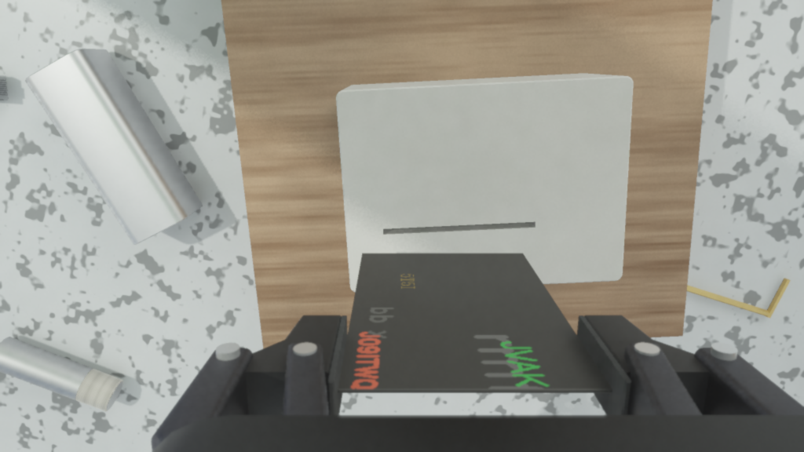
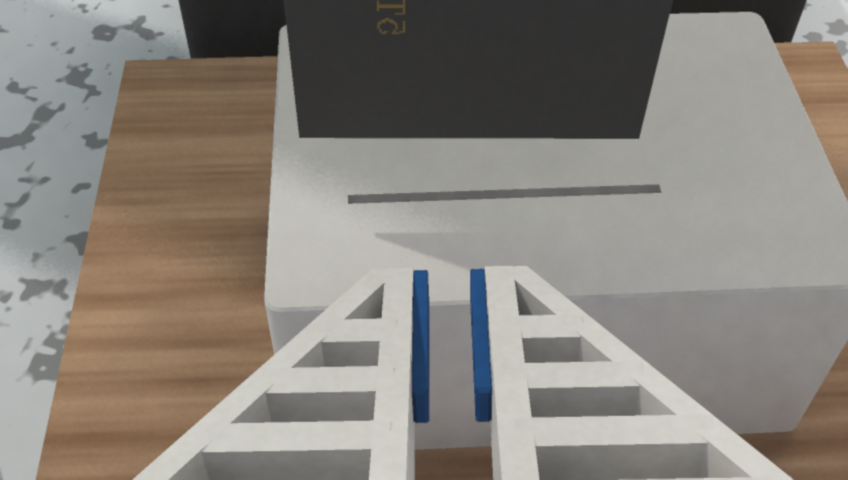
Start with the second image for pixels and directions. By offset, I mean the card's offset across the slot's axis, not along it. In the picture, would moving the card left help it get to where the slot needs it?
No
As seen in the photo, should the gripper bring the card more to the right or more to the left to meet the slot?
It should bring it more to the right.
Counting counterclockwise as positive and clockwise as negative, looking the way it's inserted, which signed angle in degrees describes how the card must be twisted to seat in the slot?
3°
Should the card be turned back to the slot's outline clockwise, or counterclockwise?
counterclockwise
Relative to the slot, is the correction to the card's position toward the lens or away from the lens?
Away from the lens
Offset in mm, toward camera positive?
5.0 mm
